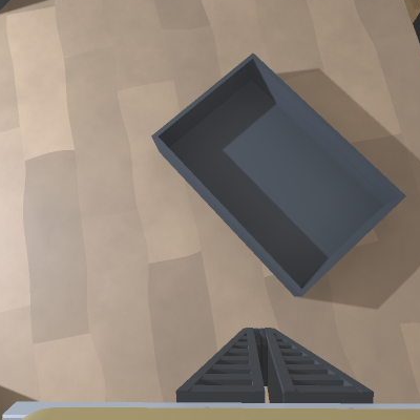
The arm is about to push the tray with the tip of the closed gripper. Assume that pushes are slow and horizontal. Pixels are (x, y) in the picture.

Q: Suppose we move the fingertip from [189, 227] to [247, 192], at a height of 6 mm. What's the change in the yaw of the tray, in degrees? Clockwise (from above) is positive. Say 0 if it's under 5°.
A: 0
